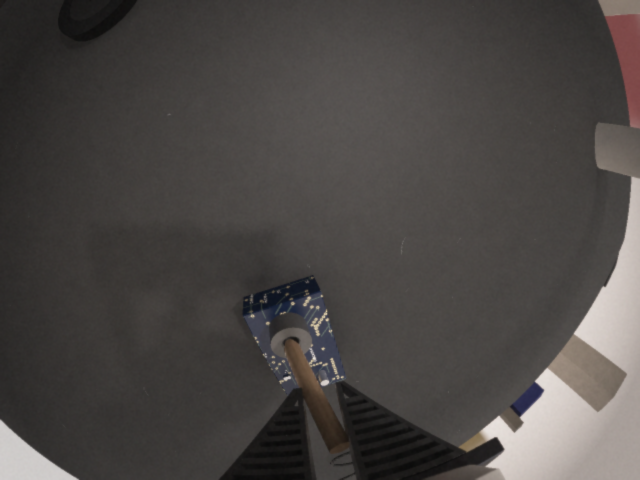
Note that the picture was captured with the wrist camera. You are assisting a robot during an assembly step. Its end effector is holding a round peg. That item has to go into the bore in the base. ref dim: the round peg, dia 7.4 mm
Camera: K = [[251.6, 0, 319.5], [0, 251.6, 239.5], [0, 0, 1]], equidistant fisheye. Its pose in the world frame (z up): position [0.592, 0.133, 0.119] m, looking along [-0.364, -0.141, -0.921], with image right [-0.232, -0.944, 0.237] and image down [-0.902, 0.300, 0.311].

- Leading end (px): (289, 342)
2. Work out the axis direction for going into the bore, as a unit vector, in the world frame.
[0.00, 0.00, -1.00]
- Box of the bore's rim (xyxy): [283, 337, 299, 349]
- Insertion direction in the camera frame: [-0.24, -0.31, 0.92]
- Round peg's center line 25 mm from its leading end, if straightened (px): (298, 383)
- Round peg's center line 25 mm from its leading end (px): (307, 382)
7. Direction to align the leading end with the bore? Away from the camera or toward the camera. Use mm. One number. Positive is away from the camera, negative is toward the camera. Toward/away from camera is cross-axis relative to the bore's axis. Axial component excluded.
+2.5
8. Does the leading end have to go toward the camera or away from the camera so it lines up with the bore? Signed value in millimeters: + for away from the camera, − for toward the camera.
+2.5
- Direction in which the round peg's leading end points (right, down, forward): [-0.37, -0.31, 0.88]
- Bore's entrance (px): (291, 343)
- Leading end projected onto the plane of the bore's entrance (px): (288, 340)
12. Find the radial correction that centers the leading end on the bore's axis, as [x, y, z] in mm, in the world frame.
[-2.6, -0.5, 0.0]
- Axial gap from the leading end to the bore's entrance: 1.4 mm
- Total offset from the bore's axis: 2.6 mm
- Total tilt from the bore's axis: 8°
